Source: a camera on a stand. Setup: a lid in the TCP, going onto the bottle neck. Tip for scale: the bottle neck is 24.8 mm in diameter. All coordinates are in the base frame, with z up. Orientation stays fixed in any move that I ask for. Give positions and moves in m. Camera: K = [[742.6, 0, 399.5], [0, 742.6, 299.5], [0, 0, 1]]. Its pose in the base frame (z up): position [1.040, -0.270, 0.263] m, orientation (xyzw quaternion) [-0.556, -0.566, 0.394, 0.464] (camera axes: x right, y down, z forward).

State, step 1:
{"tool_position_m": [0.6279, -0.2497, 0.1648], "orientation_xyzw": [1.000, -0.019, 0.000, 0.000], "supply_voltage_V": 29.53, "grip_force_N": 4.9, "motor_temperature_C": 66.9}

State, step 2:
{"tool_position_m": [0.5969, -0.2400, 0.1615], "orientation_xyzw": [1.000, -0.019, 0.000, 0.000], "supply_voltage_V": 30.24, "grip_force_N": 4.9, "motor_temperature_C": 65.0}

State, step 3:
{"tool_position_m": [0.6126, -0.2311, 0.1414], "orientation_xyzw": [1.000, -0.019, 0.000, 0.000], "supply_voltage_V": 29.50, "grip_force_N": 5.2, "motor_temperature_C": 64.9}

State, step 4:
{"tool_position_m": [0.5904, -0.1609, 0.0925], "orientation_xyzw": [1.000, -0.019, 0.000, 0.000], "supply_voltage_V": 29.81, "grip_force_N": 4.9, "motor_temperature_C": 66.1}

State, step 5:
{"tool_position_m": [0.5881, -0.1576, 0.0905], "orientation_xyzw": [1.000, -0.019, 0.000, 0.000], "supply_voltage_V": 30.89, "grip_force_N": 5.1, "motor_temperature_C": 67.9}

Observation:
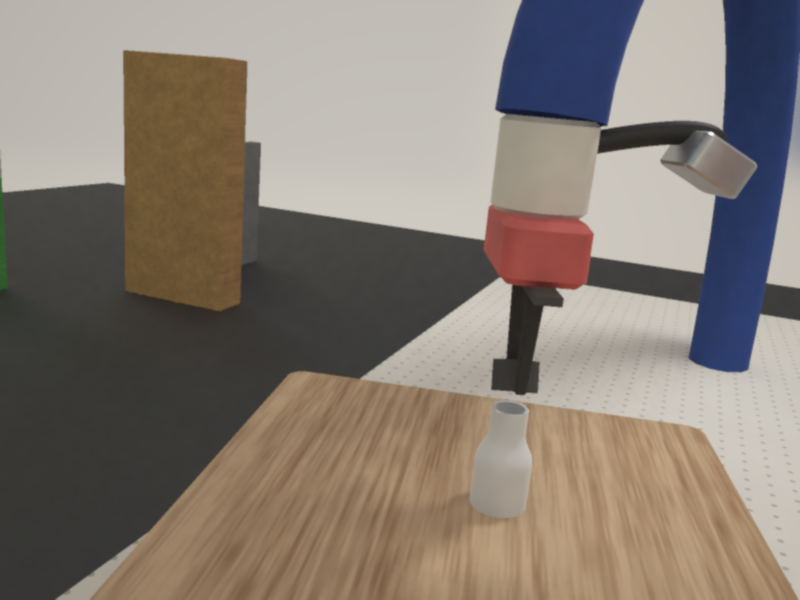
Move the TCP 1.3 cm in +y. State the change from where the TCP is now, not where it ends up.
[0.0000, 0.0130, 0.0000]
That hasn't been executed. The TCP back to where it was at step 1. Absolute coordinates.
[0.6279, -0.2497, 0.1648]
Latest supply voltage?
30.89 V
